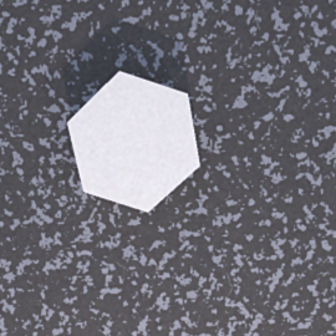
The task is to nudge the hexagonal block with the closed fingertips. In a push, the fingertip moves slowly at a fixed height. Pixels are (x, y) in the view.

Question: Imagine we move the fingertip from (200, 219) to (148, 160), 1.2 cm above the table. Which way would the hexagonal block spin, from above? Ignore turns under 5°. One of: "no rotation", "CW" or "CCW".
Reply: no rotation
